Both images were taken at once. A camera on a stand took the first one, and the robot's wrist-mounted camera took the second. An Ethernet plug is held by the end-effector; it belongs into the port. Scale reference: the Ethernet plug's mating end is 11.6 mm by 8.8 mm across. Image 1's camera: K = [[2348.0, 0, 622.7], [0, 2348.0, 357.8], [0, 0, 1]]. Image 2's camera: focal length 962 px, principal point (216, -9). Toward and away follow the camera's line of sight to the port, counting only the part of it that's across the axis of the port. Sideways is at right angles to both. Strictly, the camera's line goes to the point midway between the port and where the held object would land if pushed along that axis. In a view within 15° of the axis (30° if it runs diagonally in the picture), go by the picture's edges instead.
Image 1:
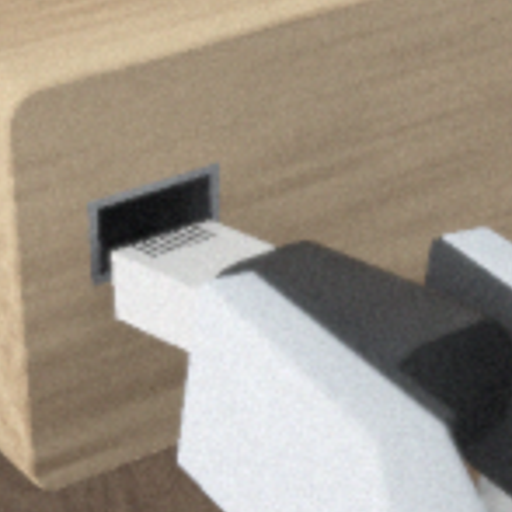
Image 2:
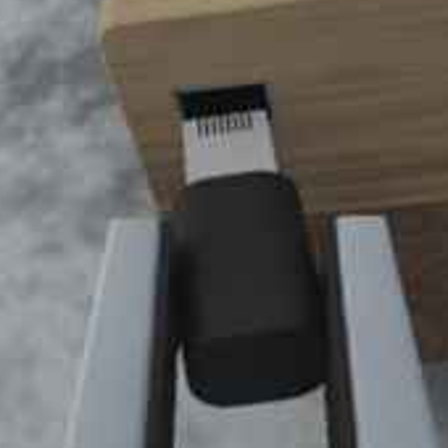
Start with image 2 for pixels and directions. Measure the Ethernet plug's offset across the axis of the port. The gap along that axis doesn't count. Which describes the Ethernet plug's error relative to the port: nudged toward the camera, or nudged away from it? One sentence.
It's nudged away from the camera.
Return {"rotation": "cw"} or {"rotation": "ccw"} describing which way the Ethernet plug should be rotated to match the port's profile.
{"rotation": "ccw"}
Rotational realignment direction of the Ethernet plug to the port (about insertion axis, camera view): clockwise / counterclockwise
counterclockwise
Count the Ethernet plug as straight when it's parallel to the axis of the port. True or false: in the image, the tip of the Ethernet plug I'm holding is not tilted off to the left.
False
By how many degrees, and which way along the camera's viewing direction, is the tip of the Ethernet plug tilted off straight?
9° away from the camera
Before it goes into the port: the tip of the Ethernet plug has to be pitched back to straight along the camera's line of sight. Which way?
Toward the lens
